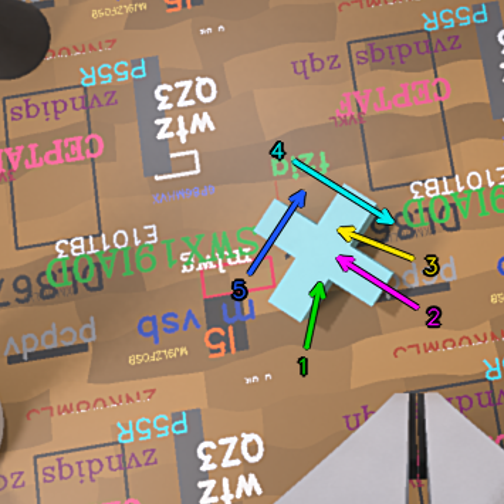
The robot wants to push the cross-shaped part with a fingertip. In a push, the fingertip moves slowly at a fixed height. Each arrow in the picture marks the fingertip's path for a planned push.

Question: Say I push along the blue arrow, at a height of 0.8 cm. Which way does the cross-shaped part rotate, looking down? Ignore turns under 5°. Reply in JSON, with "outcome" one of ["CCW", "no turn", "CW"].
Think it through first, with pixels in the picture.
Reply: The push goes from (249, 273) to (302, 192).
In the picture, it goes mostly up.
The center of mass is at (327, 252).
The push's line passes left of the center of mass.
Pushing up, left of the center of mass, turns it clockwise.
Answer: {"outcome": "CW"}
